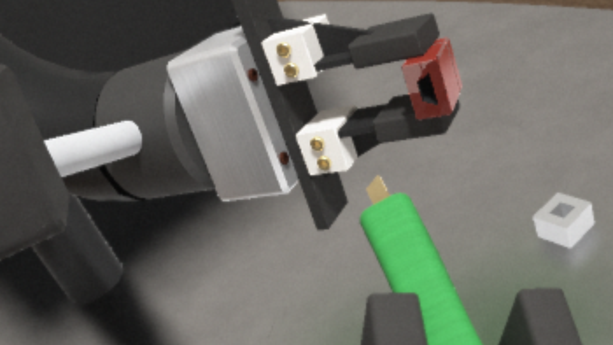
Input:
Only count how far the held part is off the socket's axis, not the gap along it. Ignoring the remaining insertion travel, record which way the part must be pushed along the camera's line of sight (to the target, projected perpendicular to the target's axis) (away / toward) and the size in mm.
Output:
Toward, 1.4 mm

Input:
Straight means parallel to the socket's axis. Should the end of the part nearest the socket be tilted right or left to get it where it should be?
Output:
right

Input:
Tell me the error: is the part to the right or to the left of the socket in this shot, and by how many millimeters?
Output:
To the right, 1.2 millimeters

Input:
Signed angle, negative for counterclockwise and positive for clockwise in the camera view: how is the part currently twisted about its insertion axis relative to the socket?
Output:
-8°

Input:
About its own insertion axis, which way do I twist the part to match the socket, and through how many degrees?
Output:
Clockwise, through 8 degrees.
